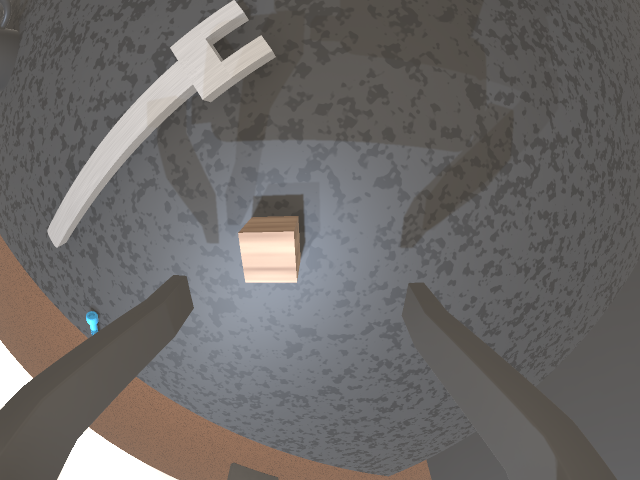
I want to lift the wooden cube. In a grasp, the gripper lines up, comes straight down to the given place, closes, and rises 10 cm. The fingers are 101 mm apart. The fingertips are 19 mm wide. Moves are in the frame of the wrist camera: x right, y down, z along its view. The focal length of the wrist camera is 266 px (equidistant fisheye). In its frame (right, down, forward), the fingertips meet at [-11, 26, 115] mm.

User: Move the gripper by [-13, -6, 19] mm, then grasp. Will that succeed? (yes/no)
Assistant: yes
